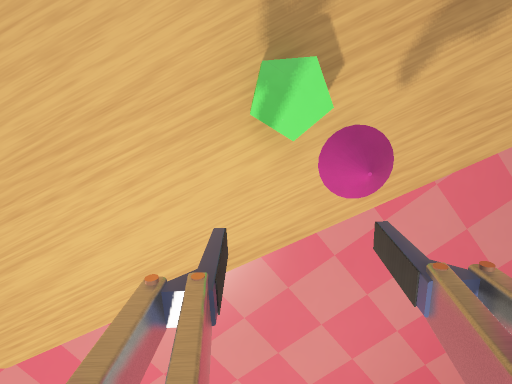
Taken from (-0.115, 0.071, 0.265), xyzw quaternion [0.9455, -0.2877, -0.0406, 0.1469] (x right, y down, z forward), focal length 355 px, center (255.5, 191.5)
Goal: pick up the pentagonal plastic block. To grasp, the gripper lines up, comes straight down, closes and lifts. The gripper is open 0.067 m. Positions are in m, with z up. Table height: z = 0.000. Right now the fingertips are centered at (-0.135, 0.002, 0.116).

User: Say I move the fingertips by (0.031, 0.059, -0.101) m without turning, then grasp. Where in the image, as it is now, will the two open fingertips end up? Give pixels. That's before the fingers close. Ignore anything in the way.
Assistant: (225, 86) and (324, 82)

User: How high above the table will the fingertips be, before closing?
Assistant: 0.016 m

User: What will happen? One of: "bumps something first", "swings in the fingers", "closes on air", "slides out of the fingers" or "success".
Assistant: success

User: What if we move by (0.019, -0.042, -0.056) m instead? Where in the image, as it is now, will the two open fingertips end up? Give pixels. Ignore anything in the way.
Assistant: (297, 237) and (403, 233)

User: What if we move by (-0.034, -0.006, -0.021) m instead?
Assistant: (184, 265) and (309, 260)

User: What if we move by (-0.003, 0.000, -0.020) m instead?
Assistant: (225, 227) and (355, 222)

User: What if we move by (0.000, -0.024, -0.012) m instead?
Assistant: (256, 267) and (389, 262)

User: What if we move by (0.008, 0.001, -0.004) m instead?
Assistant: (241, 226) and (385, 220)

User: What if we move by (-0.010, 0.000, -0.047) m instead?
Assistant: (219, 215) and (333, 210)

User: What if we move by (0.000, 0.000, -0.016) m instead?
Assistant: (229, 227) and (363, 221)

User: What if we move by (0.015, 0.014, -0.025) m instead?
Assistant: (239, 185) and (371, 179)
